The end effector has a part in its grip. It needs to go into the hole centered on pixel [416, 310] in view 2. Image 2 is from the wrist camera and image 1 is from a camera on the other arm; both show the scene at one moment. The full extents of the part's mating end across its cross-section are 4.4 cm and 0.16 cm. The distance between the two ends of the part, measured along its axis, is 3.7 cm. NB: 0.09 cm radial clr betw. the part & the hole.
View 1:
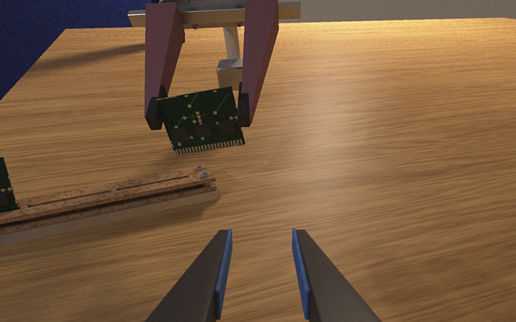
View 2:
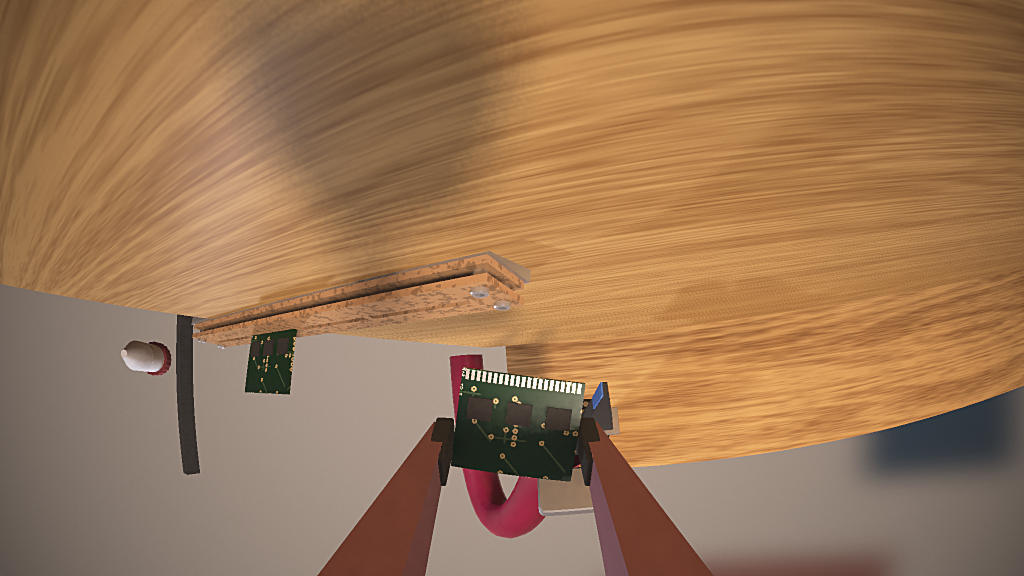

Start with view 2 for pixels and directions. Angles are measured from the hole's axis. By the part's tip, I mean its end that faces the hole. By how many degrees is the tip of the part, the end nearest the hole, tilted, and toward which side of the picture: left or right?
6° to the right
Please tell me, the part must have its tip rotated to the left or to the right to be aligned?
To the left.
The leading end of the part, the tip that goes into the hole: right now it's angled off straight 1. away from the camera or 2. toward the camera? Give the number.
2
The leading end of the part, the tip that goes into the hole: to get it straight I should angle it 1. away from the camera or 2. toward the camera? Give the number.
1
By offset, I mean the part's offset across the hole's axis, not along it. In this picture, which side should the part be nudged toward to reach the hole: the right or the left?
It should be nudged toward the left.
